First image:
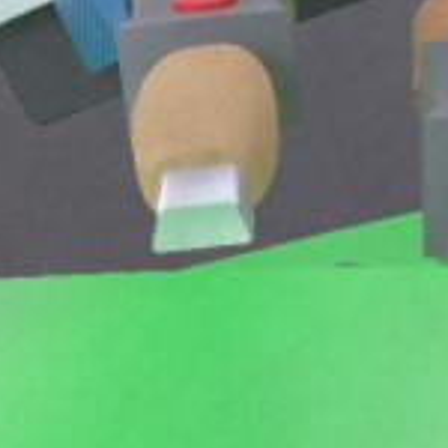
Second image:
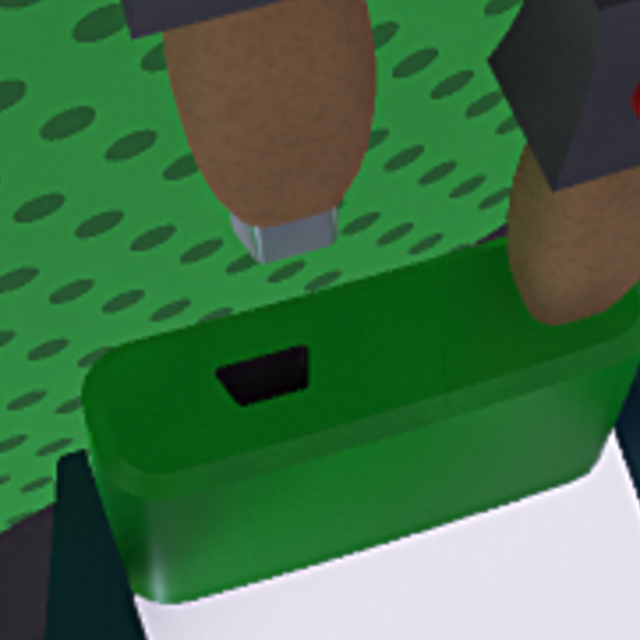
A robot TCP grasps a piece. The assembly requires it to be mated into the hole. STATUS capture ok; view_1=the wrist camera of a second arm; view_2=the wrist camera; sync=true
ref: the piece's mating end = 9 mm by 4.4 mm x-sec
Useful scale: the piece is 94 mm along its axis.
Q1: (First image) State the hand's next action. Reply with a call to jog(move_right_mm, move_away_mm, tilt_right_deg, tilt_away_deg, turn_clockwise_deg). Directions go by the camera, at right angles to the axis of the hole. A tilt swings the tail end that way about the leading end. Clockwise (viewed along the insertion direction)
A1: jog(-1.7, 0.5, 5, -1, -3)
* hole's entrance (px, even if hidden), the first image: (138, 368)
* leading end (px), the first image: (199, 226)
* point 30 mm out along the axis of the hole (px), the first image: (186, 203)
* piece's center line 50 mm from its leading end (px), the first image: (211, 51)
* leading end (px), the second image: (291, 233)
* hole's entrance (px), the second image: (267, 376)
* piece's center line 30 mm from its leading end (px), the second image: (265, 18)
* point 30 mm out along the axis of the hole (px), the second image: (271, 208)
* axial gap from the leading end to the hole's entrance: 25 mm
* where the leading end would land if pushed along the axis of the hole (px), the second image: (284, 371)
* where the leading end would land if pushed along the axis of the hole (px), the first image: (162, 369)
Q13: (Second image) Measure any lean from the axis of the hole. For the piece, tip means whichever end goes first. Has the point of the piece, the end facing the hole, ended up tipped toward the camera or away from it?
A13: Away from it
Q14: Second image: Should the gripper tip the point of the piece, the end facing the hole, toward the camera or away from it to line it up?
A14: Toward the camera
